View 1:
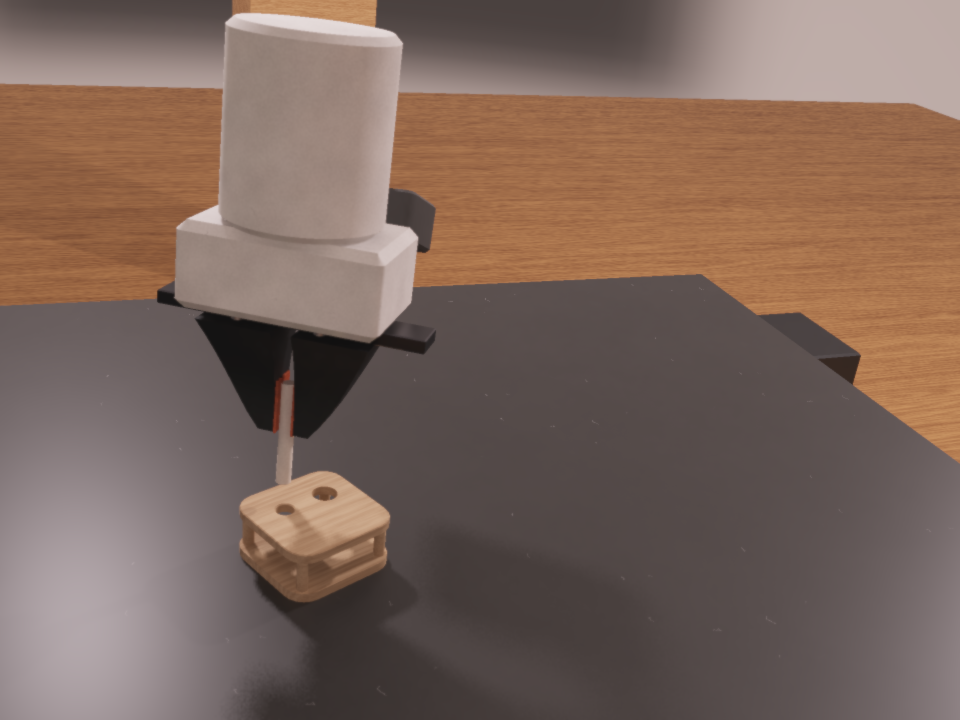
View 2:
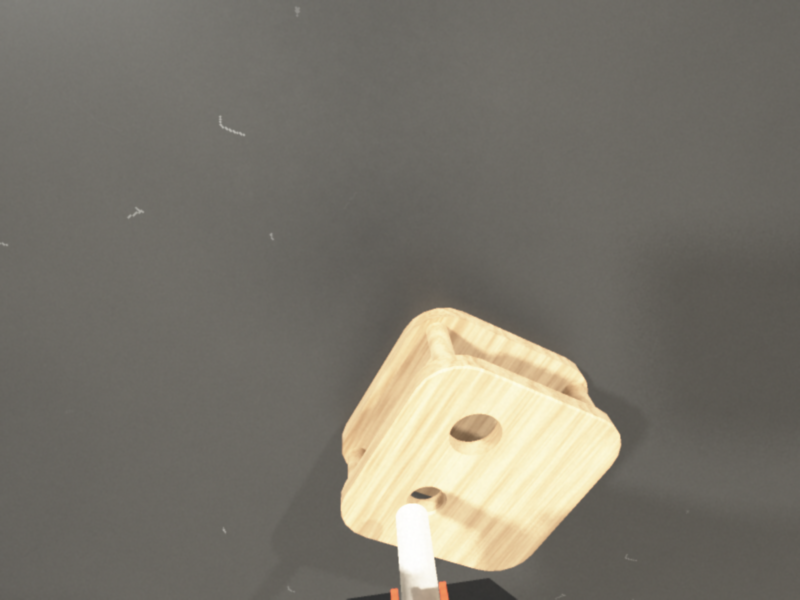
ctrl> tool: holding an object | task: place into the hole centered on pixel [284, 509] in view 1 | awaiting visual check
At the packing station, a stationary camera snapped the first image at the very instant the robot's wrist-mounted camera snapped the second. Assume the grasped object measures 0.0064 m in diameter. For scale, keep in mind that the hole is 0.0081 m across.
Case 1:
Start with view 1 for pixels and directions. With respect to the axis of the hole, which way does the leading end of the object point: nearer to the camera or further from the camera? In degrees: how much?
6° nearer
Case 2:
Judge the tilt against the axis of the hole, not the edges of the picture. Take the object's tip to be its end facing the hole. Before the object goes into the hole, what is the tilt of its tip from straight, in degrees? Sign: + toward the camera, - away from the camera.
+6°
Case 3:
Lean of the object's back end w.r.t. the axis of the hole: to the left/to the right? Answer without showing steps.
Right
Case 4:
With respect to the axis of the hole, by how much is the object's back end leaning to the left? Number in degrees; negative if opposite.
-2
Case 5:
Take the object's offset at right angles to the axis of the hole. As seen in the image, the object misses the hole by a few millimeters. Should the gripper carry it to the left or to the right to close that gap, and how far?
To the right, 1 mm
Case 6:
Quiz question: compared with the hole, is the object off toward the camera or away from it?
Away from it
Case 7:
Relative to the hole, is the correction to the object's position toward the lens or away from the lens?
Toward the lens
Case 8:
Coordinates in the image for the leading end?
(283, 482)
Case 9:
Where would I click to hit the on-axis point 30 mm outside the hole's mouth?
(286, 448)
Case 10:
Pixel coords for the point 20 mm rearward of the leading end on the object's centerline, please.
(285, 439)
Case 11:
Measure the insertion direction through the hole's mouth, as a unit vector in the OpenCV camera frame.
[-0.10, 0.89, 0.44]
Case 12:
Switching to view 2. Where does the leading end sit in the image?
(411, 515)
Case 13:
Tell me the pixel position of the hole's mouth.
(426, 501)
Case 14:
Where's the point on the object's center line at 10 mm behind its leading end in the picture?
(416, 554)
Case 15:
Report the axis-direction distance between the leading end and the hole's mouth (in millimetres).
9
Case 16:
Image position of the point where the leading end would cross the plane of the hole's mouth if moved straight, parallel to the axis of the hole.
(407, 481)
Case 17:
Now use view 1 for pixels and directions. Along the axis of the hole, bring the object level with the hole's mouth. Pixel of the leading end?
(282, 499)
